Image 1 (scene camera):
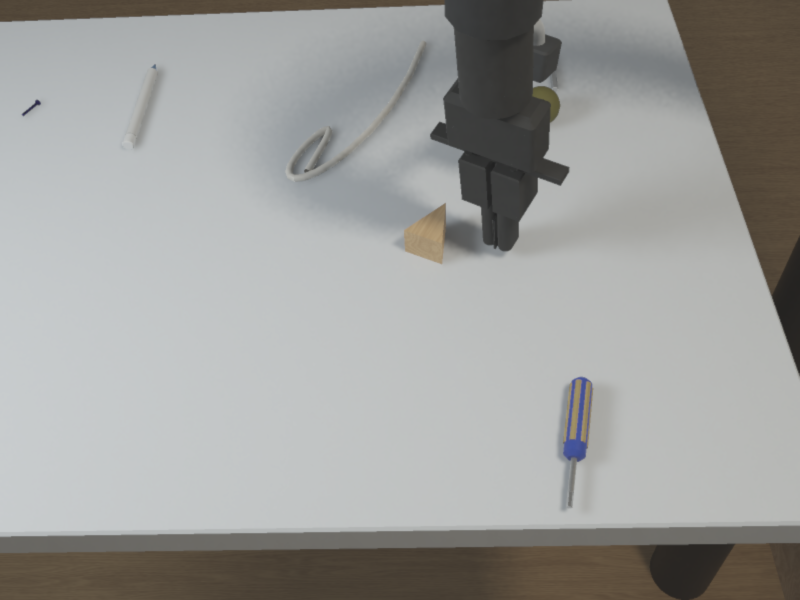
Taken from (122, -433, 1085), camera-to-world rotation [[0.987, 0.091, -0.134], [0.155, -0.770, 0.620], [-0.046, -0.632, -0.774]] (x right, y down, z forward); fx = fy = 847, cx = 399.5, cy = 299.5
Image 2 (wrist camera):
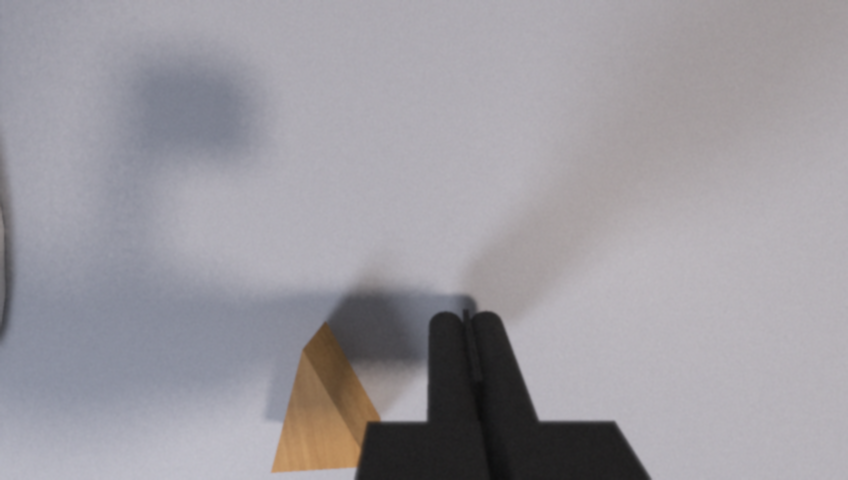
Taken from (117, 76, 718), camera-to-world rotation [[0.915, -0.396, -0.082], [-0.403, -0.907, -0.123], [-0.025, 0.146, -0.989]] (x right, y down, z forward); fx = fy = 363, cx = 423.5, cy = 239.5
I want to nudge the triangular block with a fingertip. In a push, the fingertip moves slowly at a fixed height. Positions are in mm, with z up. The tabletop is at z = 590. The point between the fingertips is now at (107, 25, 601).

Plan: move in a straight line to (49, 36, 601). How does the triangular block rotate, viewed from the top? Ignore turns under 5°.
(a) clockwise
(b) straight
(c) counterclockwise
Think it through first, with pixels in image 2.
The push goes from (465, 338) to (299, 372).
In image 2, it goes mostly left.
The center of mass is at (325, 408).
The push's line passes above the center of mass.
Pushing left, above the center of mass, turns it counterclockwise.
Answer: c
